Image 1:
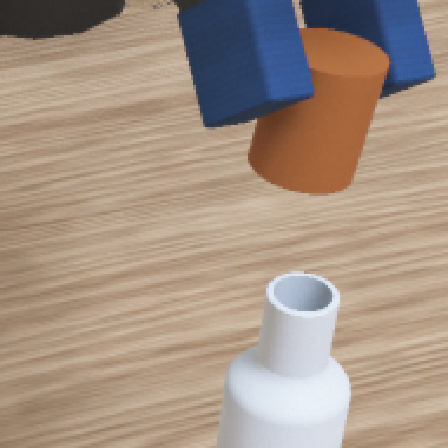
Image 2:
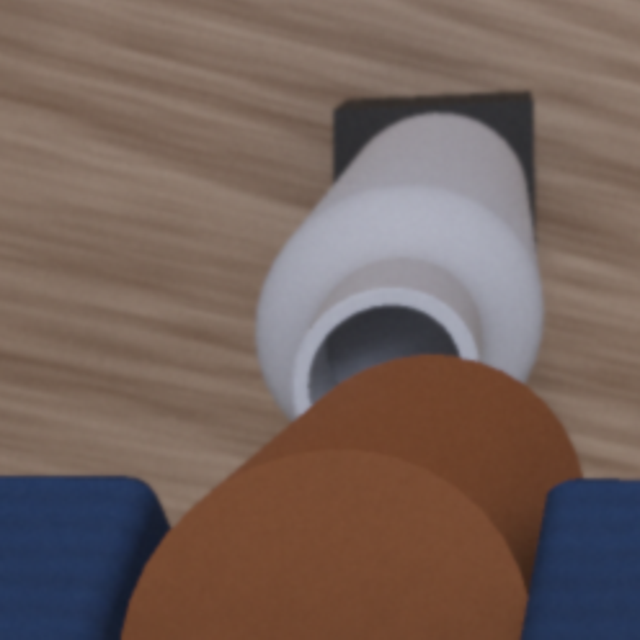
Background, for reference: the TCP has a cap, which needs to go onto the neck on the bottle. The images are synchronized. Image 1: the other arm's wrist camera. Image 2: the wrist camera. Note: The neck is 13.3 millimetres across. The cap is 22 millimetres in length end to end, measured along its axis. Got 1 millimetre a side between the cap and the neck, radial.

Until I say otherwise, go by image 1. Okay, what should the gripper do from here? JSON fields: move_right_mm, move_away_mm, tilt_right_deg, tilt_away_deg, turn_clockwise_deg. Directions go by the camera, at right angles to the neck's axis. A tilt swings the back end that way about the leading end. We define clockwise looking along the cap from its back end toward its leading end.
{"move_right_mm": 4.1, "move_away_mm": 1.7, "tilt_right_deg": -7, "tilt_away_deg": -6, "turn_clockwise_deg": 0}
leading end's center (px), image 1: [299, 168]
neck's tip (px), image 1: [303, 293]
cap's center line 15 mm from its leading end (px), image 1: [322, 91]
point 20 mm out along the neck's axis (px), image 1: [317, 205]
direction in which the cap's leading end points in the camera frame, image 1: [-0.09, 0.81, 0.58]
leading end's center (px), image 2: [427, 513]
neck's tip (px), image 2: [386, 379]
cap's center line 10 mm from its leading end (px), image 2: [389, 568]
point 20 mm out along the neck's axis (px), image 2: [366, 448]
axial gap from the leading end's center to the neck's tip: 28.4 mm
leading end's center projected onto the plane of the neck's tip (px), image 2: [441, 401]
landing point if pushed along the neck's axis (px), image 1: [279, 295]
